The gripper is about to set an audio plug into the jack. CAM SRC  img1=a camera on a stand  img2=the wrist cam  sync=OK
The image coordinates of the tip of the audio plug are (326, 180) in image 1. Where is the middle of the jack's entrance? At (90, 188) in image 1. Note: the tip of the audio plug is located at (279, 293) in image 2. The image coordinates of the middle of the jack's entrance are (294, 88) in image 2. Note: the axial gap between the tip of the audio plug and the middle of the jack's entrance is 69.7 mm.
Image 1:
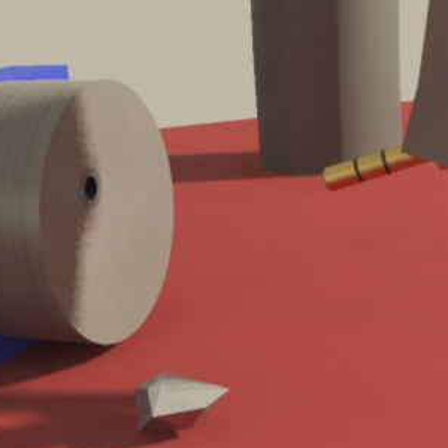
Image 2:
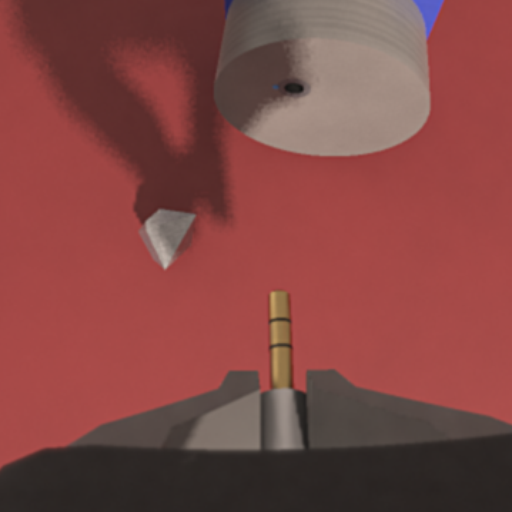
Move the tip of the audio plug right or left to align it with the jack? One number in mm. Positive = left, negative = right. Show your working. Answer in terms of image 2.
Tip at (279, 293), jack at (294, 88)
Gap along the axis ≈ 69.7 mm
Pushed straight in, it lands at (299, 84)
Its miss has a component of 4.9 px right
Scale that way ≈ 3.02 px/mm
Offset = 4.9 / 3.02 = 1.6 mm
Answer: 1.6

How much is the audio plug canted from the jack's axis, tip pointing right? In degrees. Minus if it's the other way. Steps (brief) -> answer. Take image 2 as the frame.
Tip at (279, 293)
30 mm back along its center line: (282, 395)
If it were straight, that would be at (267, 399)
The difference has a component of 14.1 px right
At about 3.77 px/mm, that's 14.1 / 3.77 = 3.7 mm
Its back end leans asin(3.7 / 30) = 7° that way, so its tip points left
Answer: -7

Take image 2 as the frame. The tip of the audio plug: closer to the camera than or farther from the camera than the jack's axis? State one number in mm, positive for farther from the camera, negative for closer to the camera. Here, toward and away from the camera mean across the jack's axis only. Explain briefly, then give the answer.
Image 2: tip at (279, 293), jack at (294, 88)
Image 1: tip at (326, 180), jack at (90, 188)
Let g be the gap along the axis, d the offset away from image 2's camera, and s the offset to the right in image 2
s ≈ 1.6 mm
In image 2 it looks 56.4 mm out along the axis: 0.83 g + 0.56 d = 56.4
In image 1 it looks -3.0 mm across the axis (down is positive): 0.97 d - 0.25 s = -3.0
Solving: g = 69.8 mm, d = -2.7 mm
Answer: -2.7

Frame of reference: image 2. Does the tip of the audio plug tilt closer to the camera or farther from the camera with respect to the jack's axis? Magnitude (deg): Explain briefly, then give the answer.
If it were straight, the audio plug would be seen about 78° from end-on
It's seen about 62° from end-on
Its back end leans 78 - 62 = 16° closer to the camera, so its tip points farther from the camera
Answer: 16° farther

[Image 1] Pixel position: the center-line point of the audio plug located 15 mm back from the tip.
(379, 164)

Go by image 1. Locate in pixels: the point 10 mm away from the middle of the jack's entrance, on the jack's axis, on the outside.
(122, 188)

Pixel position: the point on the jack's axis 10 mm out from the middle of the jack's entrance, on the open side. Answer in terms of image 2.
(291, 113)

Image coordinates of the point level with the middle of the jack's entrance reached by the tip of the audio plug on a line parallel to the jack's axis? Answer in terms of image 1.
(92, 177)

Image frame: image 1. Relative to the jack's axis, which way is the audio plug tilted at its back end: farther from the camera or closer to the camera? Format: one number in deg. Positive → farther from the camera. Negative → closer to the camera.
3

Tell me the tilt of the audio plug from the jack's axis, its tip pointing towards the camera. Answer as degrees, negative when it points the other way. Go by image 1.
3

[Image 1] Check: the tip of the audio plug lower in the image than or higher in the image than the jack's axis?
higher

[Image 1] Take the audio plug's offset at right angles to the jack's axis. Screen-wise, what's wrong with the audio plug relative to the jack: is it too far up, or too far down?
It's too far up on the screen.
